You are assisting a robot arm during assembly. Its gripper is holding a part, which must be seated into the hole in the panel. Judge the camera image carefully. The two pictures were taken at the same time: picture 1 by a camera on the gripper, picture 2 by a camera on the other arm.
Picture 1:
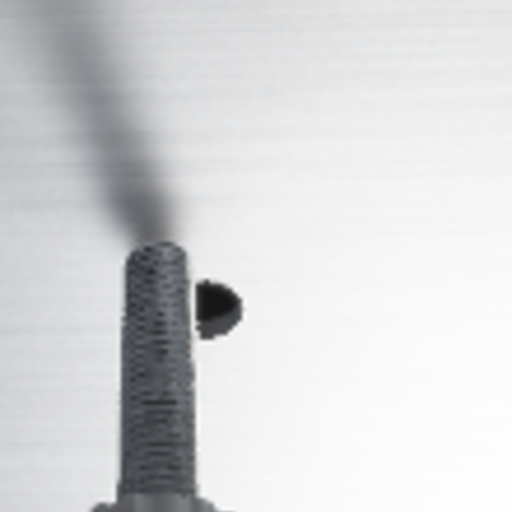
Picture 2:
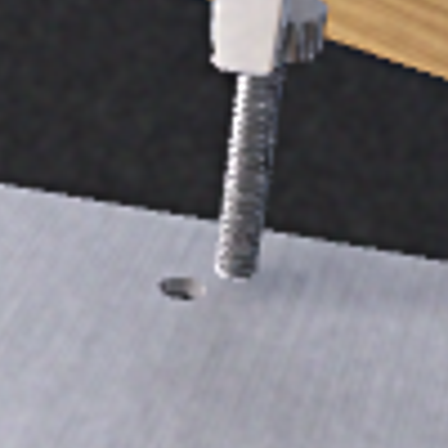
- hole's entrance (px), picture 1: (205, 310)
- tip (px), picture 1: (159, 267)
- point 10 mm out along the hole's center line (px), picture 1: (208, 388)
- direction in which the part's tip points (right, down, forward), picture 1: [0.00, -0.58, 0.82]
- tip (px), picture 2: (235, 270)
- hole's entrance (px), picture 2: (182, 287)
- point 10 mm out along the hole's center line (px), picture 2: (190, 222)
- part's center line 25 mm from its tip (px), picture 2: (258, 100)
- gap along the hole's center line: 2.1 mm
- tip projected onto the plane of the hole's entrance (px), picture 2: (233, 284)
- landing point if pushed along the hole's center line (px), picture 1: (159, 251)

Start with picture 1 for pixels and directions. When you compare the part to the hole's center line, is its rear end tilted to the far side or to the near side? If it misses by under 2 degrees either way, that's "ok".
ok

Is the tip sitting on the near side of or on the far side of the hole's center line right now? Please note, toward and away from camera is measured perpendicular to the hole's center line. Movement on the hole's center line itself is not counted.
near side

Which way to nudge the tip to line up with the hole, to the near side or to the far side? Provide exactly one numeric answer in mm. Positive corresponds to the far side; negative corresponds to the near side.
6.3

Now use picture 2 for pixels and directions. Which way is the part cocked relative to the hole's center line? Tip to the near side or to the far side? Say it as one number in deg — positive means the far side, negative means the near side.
0
